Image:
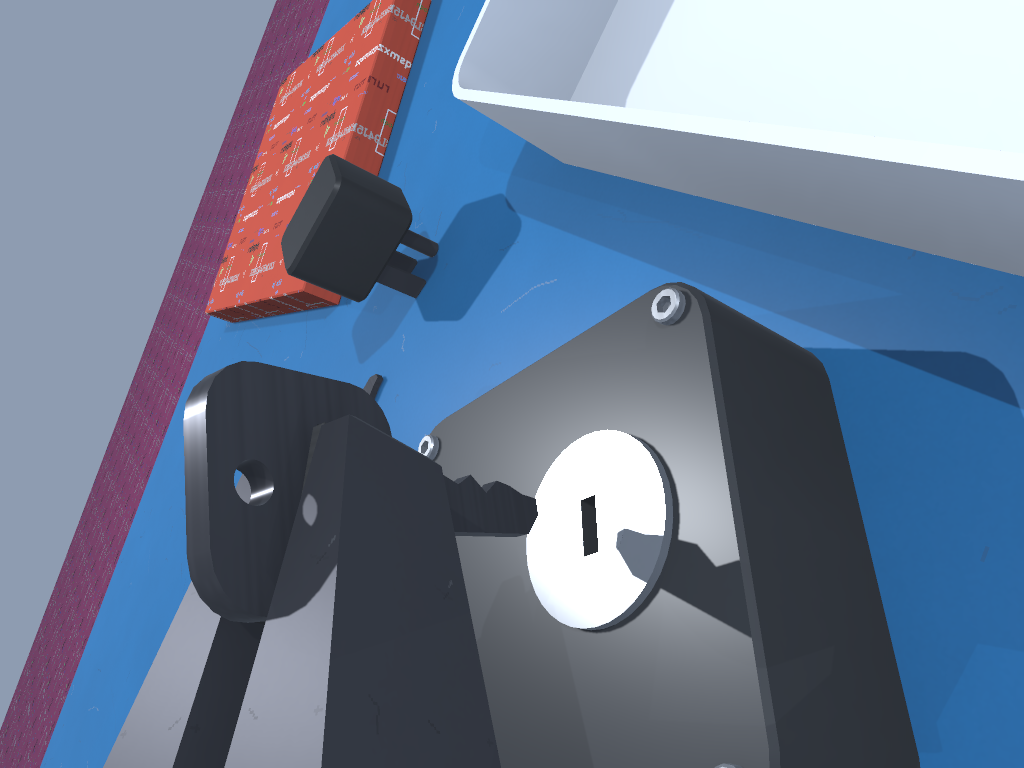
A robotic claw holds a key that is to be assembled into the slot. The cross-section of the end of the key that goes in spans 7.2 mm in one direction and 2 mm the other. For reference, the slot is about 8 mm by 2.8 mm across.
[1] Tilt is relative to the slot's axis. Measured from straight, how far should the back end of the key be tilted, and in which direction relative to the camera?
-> 19.5°, away from the camera
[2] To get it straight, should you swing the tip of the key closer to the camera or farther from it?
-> closer
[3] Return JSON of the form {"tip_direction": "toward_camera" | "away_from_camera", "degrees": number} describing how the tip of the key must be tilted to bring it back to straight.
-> {"tip_direction": "toward_camera", "degrees": 19.5}
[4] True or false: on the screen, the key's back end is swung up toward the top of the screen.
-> False
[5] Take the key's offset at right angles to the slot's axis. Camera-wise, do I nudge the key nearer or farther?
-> nearer
